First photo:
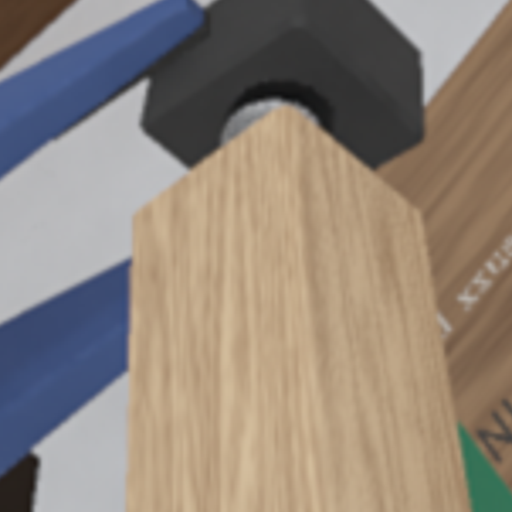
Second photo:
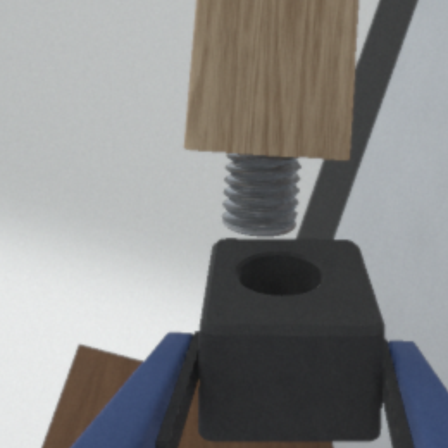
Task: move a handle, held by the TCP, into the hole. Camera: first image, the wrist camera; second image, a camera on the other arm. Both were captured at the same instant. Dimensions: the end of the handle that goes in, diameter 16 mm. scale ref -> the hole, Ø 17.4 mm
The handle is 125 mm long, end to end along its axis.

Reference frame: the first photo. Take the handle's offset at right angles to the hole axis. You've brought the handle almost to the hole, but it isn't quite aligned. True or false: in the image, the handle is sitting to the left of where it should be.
True

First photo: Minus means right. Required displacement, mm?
-1 mm

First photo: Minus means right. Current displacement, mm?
1 mm

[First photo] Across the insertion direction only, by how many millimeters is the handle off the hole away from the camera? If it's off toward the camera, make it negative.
-5 mm

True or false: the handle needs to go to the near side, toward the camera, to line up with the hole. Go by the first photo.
False

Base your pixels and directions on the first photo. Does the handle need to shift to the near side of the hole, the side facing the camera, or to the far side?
far

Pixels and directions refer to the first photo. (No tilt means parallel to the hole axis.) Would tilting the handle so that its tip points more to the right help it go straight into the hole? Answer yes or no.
yes

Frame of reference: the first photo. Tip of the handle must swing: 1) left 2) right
2

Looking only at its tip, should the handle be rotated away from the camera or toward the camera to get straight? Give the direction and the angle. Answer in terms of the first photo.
Toward the camera, 2°

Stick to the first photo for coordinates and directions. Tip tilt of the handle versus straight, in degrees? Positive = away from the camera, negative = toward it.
+2°
